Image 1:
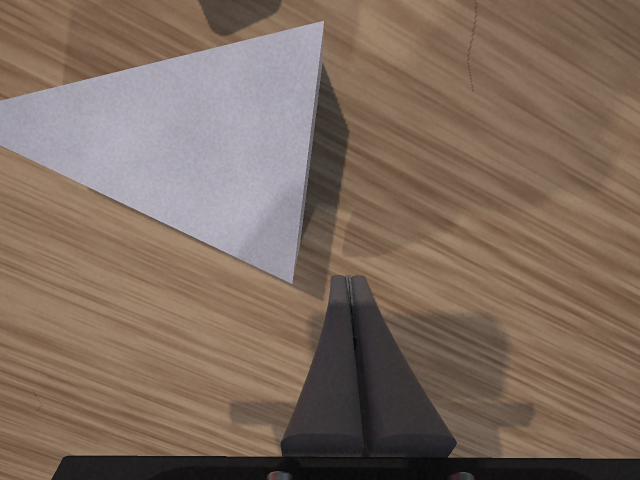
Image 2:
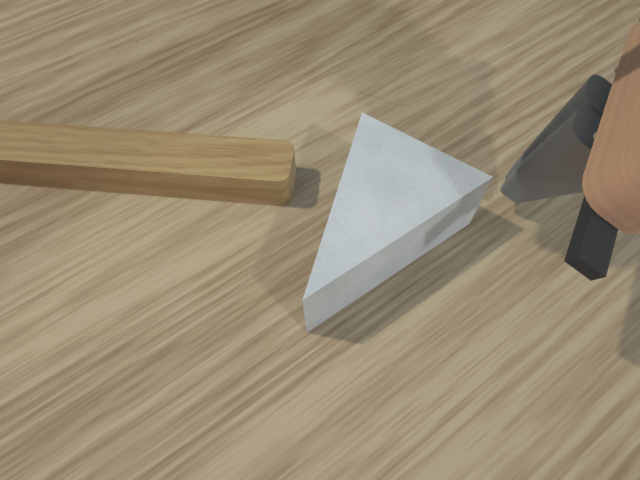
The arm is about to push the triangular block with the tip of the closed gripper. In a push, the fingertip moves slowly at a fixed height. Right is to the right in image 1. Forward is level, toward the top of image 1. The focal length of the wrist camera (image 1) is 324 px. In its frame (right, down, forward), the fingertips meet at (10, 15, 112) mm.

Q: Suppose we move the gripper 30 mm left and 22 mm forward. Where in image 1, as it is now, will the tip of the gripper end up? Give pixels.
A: (258, 221)

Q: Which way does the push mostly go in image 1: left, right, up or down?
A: left

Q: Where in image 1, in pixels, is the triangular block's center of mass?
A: (211, 149)

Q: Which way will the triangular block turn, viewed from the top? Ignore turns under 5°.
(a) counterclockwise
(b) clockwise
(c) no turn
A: b
